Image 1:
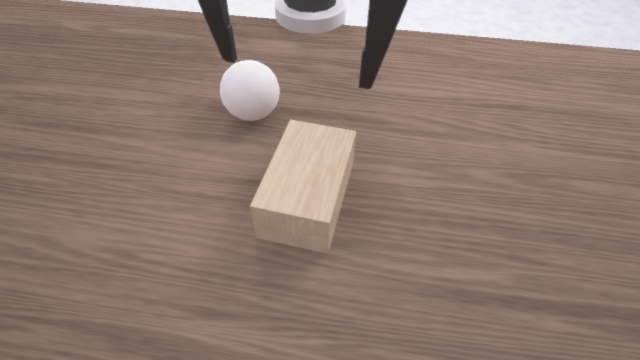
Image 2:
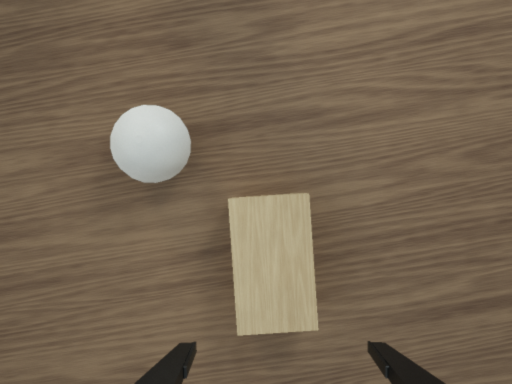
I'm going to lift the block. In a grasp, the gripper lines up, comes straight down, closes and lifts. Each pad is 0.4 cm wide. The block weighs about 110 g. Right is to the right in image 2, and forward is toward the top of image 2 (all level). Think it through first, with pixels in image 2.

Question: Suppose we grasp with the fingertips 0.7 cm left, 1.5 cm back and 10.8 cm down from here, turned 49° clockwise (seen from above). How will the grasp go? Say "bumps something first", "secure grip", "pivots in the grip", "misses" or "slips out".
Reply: Open fingertips: (230, 263) and (294, 337)
Their height above the table: 1.6 cm
Way in: clear.
The fingers overlap it by 2.1 cm from their tips.
They meet a corner or a slope.
That's too steep for friction to hold.
Answer: slips out
